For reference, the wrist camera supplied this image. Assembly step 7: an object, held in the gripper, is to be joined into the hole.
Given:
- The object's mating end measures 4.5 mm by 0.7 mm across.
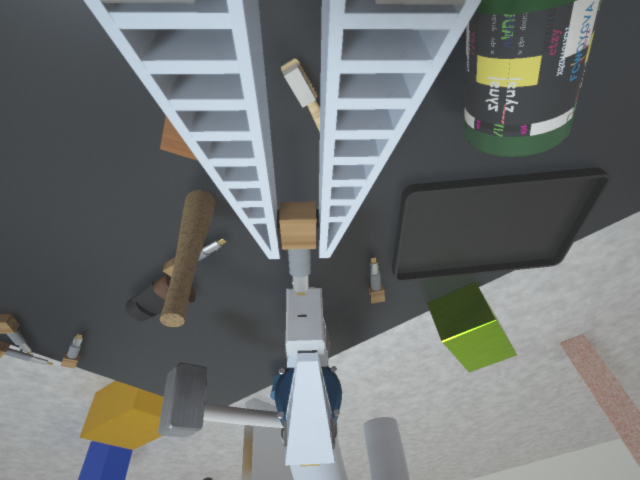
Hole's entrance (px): (302, 315)
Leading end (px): (301, 294)
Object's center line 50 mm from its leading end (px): (298, 230)
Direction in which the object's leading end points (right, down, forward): [-0.02, 0.63, 0.77]
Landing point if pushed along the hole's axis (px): (301, 306)
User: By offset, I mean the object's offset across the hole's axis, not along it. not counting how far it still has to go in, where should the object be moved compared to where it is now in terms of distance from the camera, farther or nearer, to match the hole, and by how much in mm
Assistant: nearer, 5.7 mm
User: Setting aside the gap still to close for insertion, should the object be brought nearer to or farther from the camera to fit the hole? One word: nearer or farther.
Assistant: nearer
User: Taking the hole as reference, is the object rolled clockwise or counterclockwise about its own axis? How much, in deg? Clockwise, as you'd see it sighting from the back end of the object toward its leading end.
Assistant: Can't tell exactly from this view: somewhere between 16.0° clockwise and 14.0° counterclockwise. A closer look or another angle would help.
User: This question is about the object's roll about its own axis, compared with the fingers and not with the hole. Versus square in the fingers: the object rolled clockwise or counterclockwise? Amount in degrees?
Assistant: Hard to tell from this view: somewhere between 18.0° clockwise and 12.0° counterclockwise. A closer look or another angle would help.
